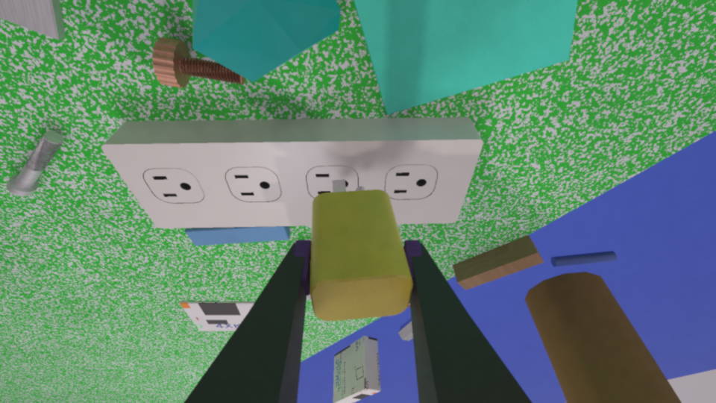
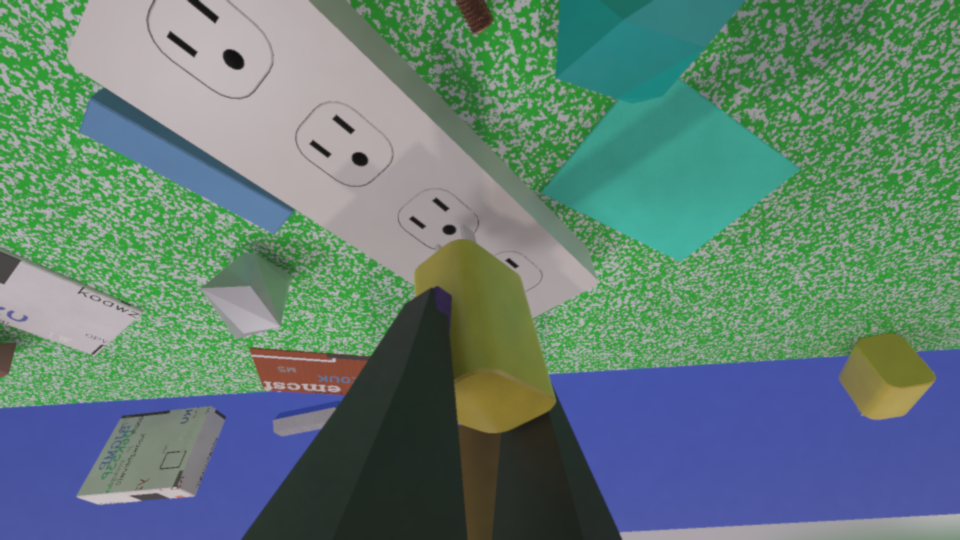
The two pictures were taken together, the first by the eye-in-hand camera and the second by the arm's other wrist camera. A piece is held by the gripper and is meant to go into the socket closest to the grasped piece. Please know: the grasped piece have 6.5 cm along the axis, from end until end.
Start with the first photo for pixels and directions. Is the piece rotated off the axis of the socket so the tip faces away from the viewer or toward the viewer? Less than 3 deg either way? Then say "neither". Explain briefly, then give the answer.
If it were straight, the piece would be seen about 43° from end-on
It's seen about 38° from end-on
Its back end leans 43 - 38 = 5° toward the viewer, so its tip points away from the viewer
So: Away
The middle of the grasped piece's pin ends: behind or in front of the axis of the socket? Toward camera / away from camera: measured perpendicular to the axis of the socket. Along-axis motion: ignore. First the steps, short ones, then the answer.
The first photo: tip at (349, 189), socket at (332, 184)
The second photo: tip at (463, 245), socket at (438, 221)
Let g be the gap along the axis, d the offset away from the first photo's camera, and s the offset to the right in the first photo
s ≈ 8.8 mm
In the first photo it looks 2.4 mm out along the axis: 0.67 g + 0.74 d - 0.03 s = 2.4
In the second photo it looks 9.9 mm across the axis (right is positive): -0.72 d + 0.7 s = 9.9
Solving: g = 9.7 mm, d = -5.2 mm
So: In front
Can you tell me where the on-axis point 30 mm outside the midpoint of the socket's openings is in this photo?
(330, 225)
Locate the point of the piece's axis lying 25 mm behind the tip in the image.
(353, 223)
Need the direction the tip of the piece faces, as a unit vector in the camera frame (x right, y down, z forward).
[-0.09, -0.65, 0.76]
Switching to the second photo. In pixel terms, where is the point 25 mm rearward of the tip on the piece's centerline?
(472, 295)
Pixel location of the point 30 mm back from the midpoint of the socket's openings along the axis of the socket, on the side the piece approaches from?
(435, 279)
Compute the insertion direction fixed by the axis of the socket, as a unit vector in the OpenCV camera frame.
[-0.03, -0.73, 0.69]
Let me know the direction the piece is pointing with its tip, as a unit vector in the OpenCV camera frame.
[-0.14, -0.72, 0.68]
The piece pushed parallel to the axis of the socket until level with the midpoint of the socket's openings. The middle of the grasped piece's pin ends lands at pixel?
(463, 228)
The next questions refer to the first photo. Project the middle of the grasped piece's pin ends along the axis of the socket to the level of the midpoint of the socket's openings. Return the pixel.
(349, 177)
